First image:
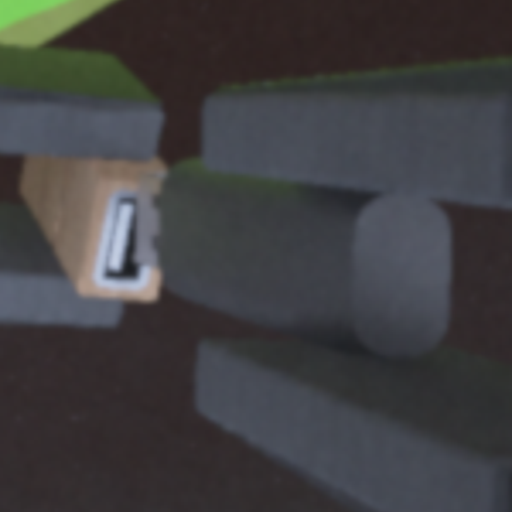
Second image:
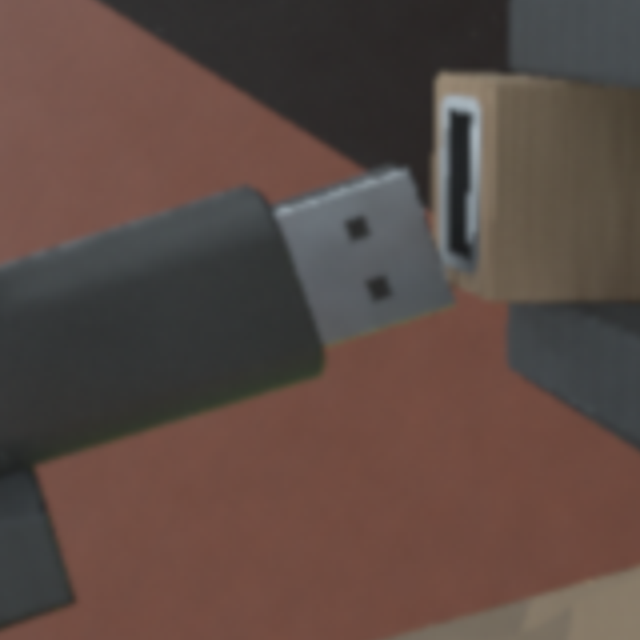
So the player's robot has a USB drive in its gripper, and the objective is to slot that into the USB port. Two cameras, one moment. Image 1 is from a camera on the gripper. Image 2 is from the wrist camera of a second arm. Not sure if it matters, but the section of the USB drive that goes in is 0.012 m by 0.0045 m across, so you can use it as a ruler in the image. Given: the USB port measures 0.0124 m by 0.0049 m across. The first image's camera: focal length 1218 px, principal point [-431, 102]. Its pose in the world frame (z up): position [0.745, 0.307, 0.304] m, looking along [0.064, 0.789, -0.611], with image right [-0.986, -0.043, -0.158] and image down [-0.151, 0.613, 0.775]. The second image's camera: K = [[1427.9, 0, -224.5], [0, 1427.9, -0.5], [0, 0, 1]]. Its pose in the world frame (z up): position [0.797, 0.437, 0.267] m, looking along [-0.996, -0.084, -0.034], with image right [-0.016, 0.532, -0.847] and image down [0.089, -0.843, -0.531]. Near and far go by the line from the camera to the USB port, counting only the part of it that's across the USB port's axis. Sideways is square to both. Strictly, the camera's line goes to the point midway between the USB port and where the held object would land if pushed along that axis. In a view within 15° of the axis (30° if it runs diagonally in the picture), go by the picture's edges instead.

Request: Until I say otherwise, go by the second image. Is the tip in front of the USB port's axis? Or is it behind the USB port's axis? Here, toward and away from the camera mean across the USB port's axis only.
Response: Behind

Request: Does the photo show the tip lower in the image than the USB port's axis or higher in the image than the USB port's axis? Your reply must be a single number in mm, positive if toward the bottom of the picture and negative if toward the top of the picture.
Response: 4

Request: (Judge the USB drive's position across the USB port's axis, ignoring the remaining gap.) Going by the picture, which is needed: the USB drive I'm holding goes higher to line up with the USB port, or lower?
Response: higher

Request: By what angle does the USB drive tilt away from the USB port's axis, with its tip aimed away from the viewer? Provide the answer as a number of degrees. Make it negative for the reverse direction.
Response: -7

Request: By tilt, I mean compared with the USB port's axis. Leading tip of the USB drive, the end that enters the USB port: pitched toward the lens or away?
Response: Toward the lens

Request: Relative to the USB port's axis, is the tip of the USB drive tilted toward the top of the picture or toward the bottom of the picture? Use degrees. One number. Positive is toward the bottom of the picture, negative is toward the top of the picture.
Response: -19

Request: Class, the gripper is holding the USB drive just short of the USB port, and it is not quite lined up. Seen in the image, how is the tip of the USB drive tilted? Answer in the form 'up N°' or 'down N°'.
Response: up 19°
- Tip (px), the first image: [153, 218]
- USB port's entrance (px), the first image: [128, 240]
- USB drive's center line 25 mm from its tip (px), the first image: [253, 241]
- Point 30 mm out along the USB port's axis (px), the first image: [213, 359]
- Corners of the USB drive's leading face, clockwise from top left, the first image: [137, 172], [171, 173], [169, 263], [134, 263]
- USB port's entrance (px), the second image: [460, 183]
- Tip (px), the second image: [424, 233]
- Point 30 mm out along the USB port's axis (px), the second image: [102, 178]
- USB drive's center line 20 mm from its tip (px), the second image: [198, 305]
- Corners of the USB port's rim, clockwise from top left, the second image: [447, 107], [475, 112], [473, 262], [446, 251]
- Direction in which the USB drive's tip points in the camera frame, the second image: [0.94, -0.33, -0.08]
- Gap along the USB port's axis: 2 mm
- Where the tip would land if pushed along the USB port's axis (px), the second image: [450, 233]
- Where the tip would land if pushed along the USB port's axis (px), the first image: [147, 211]

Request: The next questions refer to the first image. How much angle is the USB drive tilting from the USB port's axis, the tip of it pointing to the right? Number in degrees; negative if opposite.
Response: -16

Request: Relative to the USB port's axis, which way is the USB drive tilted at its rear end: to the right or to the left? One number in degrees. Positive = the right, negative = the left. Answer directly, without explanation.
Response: 16
